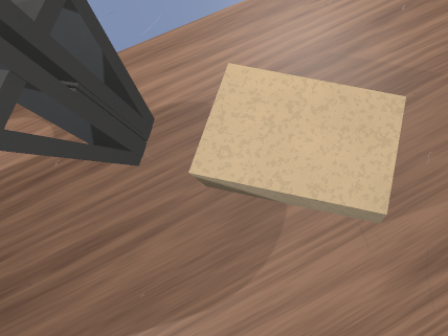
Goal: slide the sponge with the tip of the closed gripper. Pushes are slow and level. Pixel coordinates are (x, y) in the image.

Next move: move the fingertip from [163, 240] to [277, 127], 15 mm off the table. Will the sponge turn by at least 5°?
Yes.
